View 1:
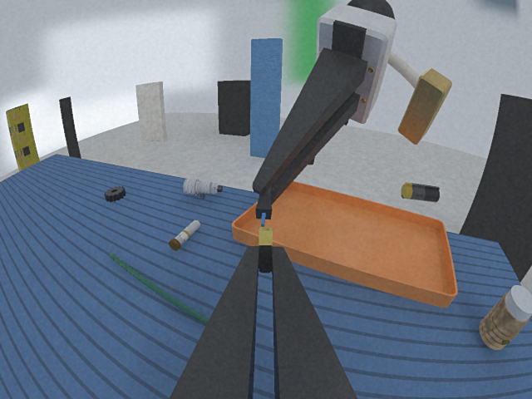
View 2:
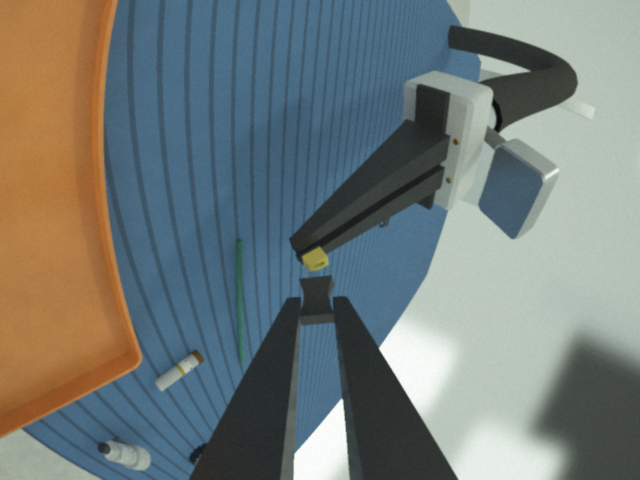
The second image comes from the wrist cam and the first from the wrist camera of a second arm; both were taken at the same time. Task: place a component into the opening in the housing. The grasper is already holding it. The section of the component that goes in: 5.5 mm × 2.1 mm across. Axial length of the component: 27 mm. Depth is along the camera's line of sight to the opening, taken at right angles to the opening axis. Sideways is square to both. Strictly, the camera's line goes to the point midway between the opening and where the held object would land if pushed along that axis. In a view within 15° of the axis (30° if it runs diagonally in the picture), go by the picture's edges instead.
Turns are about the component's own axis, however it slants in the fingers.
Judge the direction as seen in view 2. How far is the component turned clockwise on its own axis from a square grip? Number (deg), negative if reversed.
-9
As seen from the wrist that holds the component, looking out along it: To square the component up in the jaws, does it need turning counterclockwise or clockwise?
Clockwise
